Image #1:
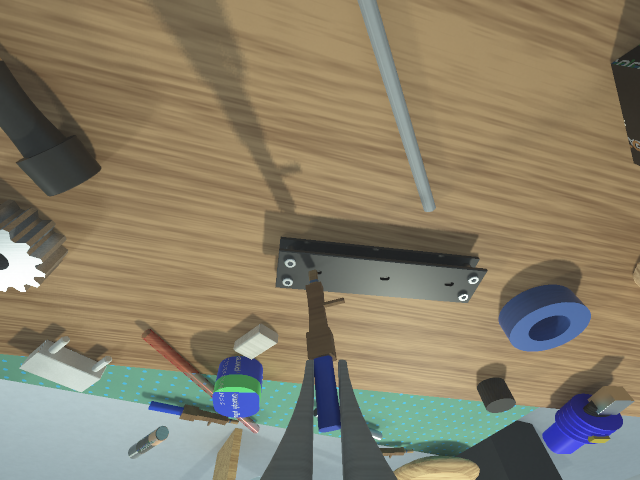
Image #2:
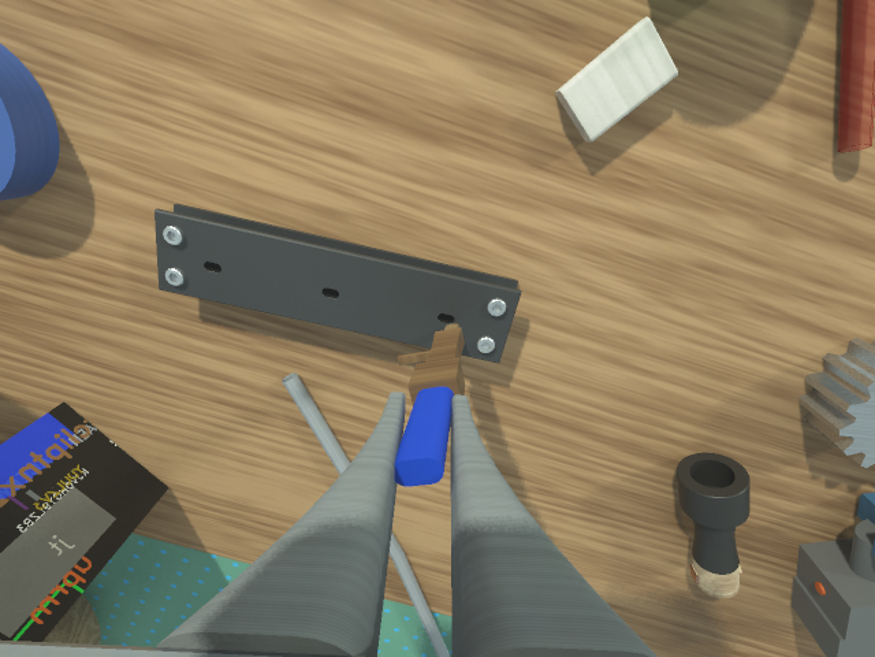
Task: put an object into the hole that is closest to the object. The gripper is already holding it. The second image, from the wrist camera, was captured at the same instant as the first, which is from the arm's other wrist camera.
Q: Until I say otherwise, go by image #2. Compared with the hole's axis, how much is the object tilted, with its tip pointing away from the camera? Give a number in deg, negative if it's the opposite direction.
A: +6

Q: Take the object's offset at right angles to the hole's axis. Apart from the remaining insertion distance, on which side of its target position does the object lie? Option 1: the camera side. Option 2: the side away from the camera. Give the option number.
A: 2

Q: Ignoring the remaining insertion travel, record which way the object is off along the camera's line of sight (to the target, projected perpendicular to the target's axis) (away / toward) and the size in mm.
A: Away, 2 mm

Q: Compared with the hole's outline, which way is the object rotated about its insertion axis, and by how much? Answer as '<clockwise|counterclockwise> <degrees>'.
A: counterclockwise 25

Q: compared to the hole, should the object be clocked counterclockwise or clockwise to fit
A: clockwise

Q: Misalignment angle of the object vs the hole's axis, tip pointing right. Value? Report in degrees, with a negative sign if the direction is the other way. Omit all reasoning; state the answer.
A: +3

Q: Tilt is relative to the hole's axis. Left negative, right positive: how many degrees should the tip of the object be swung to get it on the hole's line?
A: -3°
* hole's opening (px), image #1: [316, 272]
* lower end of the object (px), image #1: [312, 271]
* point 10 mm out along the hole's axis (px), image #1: [317, 287]
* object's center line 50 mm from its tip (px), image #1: [325, 380]
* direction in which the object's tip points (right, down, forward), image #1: [-0.10, -0.67, 0.74]
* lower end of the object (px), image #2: [452, 327]
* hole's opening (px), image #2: [446, 318]
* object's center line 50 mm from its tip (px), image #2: [430, 418]
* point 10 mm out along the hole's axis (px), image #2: [444, 334]
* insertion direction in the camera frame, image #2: [0.05, -0.41, 0.91]
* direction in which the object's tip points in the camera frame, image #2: [0.11, -0.31, 0.94]
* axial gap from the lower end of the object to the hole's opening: 1 mm
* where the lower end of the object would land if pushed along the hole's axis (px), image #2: [452, 325]
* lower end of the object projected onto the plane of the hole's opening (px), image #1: [312, 269]

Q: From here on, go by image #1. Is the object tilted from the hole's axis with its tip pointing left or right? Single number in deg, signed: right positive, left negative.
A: -3
